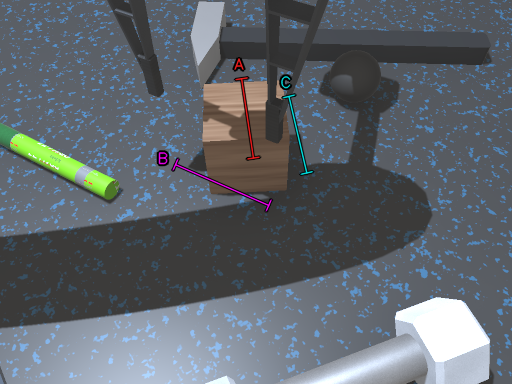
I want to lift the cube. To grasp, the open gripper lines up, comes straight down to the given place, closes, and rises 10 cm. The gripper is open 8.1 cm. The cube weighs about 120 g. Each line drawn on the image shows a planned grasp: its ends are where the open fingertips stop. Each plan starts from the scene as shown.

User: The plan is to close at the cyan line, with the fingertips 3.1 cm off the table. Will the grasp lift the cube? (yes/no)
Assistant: no

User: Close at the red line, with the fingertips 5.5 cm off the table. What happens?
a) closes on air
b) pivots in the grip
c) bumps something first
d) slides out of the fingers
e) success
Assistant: e

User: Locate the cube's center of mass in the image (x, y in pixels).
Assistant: (245, 138)
